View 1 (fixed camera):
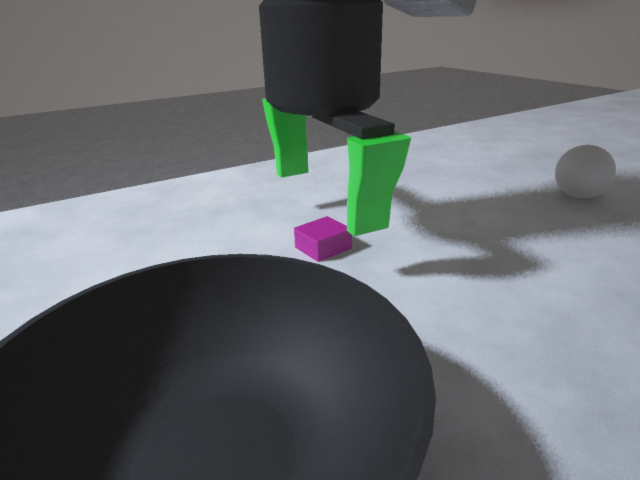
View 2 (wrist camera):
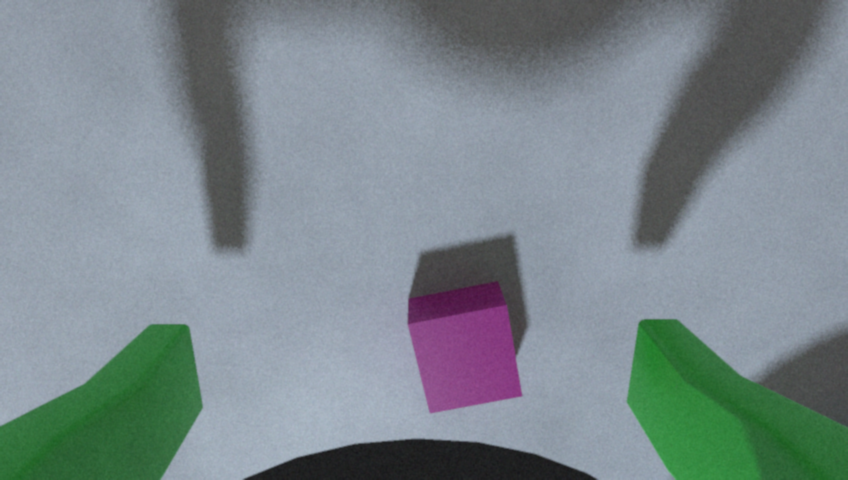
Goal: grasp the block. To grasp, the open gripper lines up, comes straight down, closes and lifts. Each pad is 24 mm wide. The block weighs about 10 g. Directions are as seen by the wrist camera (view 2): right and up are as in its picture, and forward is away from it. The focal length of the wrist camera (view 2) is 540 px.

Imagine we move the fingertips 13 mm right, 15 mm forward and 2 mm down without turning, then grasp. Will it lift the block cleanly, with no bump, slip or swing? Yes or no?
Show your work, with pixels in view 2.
Open fingertips: (272, 361) and (661, 356)
Their height above the table: 17 mm
Way in: clear.
Between the pads: nothing. They close 2 mm short of it.
Answer: No

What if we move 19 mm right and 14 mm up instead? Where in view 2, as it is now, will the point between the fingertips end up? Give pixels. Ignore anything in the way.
(495, 305)

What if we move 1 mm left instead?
(413, 366)

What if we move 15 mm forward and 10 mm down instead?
(416, 392)
